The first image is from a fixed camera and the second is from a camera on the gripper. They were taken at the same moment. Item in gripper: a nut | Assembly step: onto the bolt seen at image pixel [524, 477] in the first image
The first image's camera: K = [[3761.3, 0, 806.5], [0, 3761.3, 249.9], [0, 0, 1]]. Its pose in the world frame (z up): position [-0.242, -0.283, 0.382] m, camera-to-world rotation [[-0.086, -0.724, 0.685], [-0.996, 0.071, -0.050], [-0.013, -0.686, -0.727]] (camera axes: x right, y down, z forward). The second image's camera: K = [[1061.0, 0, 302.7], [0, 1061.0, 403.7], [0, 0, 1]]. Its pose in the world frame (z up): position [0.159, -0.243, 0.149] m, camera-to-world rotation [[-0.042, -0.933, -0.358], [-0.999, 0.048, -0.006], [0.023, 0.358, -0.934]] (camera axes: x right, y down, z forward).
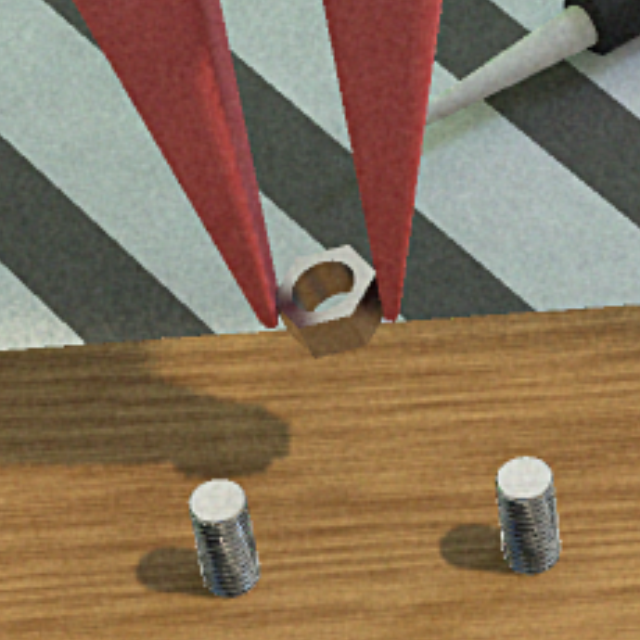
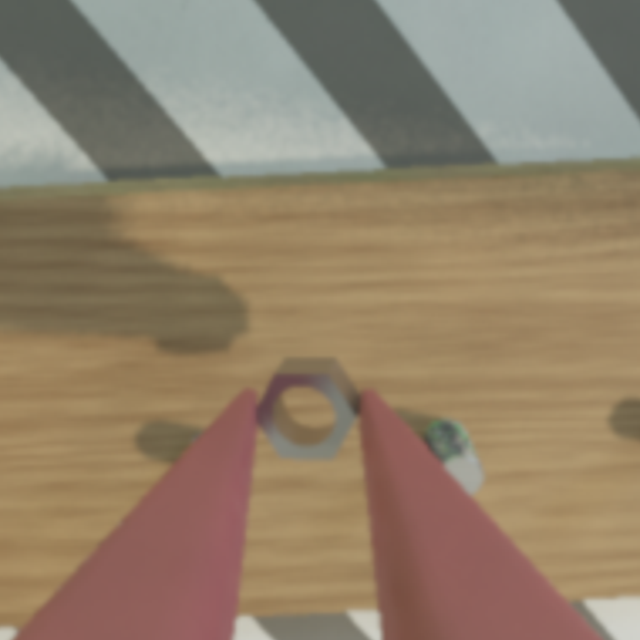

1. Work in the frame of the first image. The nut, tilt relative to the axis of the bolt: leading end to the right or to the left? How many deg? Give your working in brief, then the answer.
Leading end at (340,318)
10 mm back along its center line: (315,271)
If it were straight, that would be at (332,267)
The difference has a component of 17.5 px to the left
At about 7.56 px/mm, that's 17.5 / 7.56 = 2.3 mm
Its rear end leans asin(2.3 / 10) = 13° that way, so its leading end points to the right
Final answer: 13° right

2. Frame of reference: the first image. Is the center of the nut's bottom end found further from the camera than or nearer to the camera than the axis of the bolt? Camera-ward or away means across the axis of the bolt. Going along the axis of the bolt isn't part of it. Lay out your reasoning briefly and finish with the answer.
The first image: leading end at (340,318), bolt at (524,477)
The second image: leading end at (313,399), bolt at (460,478)
Let g be the gap along the axis, d the offset away from the first image's camera, and s the offset to the right in the first image
s ≈ -21.7 mm
In the first image it looks 24.1 mm out along the axis: 0.65 g + 0.76 d + 0.03 s = 24.1
In the second image it looks -17.8 mm out along the axis: 0.45 g - 0.86 d + 0.23 s = -17.8
Solving: g = 12.8 mm, d = 21.6 mm
Final answer: Further

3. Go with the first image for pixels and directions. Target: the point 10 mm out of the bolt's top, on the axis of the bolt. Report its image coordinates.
(519,429)

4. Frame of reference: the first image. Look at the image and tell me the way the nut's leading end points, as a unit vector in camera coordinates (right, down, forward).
[0.24, 0.64, 0.73]

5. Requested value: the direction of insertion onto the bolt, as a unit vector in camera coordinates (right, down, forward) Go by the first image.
[0.01, 0.69, 0.73]

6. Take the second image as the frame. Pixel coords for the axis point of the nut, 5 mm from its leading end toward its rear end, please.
(306,412)

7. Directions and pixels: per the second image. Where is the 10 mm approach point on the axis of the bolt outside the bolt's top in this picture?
(470,505)

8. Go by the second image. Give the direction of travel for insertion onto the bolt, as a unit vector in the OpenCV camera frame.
[-0.02, -0.36, 0.93]

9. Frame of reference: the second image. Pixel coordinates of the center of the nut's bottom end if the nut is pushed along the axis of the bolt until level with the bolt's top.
(311,369)

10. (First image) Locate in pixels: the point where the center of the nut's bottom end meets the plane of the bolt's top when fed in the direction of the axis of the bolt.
(349,380)

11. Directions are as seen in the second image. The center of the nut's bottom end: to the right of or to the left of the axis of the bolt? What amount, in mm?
18.5 mm left

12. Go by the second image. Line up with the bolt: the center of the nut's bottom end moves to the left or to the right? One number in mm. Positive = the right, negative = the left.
18.5
